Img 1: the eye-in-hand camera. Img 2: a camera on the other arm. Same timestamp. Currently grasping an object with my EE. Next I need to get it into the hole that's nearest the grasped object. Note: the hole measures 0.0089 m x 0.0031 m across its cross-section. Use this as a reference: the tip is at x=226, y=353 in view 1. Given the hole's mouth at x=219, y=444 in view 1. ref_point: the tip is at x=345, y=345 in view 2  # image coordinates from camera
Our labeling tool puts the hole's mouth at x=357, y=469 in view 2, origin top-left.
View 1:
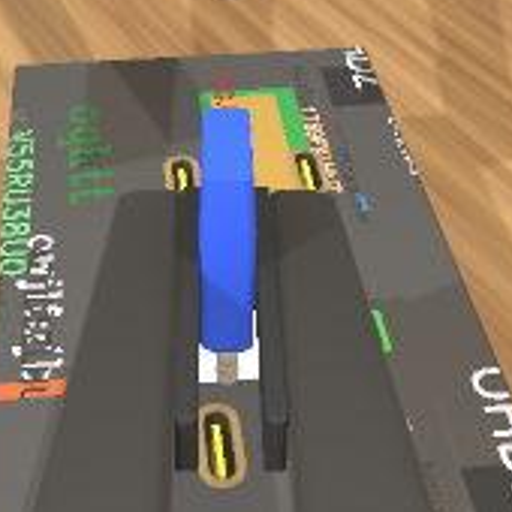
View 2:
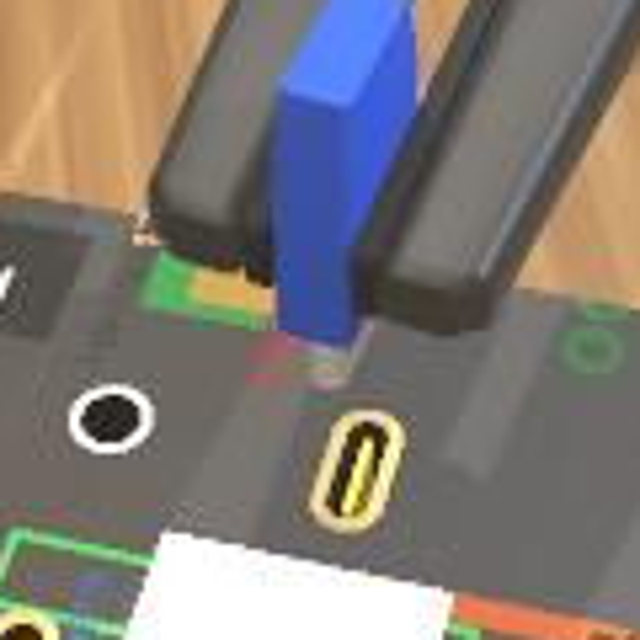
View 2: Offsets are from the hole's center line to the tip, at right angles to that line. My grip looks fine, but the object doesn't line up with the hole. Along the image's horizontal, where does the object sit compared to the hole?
To the left of it.

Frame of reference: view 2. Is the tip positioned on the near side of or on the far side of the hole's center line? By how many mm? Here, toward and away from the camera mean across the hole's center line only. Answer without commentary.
0 mm

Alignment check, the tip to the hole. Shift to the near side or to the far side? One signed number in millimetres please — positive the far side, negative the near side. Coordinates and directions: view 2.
0

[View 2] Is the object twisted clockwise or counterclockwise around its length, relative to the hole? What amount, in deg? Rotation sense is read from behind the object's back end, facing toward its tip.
6 degrees clockwise
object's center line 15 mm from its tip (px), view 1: x=227, y=248
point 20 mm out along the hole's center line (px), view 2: x=354, y=289
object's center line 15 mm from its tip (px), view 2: x=346, y=192
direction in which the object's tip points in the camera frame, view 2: [0.00, 0.61, 0.79]
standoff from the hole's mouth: 14 mm
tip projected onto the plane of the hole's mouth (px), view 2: x=348, y=470
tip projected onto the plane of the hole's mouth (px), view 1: x=224, y=442

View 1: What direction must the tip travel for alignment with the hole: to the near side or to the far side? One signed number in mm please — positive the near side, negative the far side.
0

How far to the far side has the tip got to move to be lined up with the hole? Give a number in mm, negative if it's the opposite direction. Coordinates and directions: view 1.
0
